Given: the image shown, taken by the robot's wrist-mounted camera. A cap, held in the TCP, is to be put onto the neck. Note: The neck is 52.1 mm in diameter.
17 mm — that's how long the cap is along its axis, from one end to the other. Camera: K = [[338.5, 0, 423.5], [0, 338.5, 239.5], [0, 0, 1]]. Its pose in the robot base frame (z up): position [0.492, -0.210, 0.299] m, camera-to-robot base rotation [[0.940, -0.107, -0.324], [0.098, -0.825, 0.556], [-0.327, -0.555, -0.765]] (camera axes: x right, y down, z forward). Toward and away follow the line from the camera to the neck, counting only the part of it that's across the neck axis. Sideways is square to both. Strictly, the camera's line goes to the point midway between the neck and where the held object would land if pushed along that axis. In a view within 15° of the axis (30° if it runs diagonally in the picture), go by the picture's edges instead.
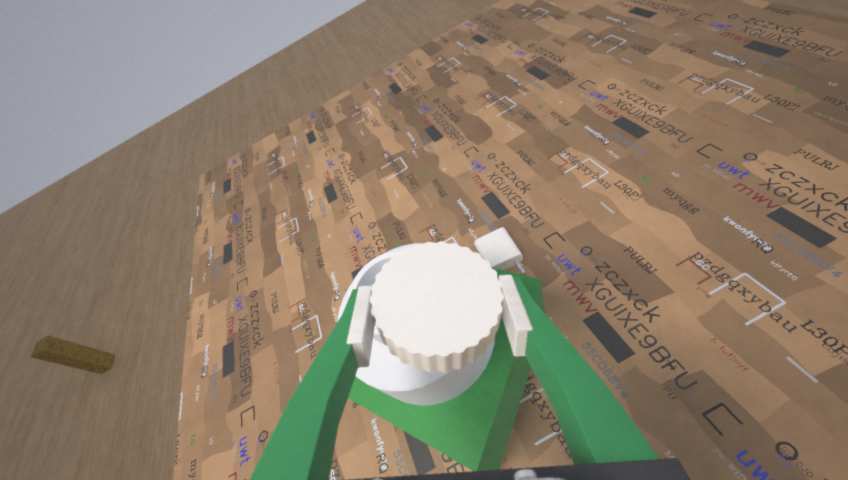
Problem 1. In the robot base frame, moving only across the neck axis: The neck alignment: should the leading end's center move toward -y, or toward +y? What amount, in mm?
+y, 19.1 mm
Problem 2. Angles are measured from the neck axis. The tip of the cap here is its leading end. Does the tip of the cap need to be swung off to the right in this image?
Yes.
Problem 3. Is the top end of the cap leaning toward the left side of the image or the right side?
Right side
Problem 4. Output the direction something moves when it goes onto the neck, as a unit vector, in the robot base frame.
[0.00, 0.00, -1.00]
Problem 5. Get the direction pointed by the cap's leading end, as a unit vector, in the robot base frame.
[-0.25, -0.12, -0.96]
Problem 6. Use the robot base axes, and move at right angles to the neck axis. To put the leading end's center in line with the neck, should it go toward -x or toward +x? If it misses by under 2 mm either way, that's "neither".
-x
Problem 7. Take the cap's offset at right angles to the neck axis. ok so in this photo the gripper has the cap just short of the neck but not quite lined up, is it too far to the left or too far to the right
too far to the right
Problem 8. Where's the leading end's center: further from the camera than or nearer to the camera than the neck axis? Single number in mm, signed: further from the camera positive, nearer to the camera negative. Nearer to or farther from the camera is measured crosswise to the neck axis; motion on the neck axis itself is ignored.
-37.1
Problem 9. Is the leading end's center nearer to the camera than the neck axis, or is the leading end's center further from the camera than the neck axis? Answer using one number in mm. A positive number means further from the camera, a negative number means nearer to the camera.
-37.1
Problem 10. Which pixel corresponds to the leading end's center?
x=437, y=311
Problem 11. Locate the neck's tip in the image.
x=388, y=289
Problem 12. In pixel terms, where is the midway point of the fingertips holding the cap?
x=435, y=293
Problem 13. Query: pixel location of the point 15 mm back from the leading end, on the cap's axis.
x=435, y=294
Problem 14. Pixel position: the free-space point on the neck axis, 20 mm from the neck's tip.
x=372, y=271
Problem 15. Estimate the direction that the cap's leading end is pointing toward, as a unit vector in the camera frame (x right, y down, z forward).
[0.07, 0.66, 0.75]
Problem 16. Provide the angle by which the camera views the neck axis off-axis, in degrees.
37 deg
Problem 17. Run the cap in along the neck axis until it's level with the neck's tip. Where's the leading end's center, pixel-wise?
x=443, y=319
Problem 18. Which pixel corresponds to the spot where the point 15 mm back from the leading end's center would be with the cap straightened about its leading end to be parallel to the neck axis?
x=427, y=297
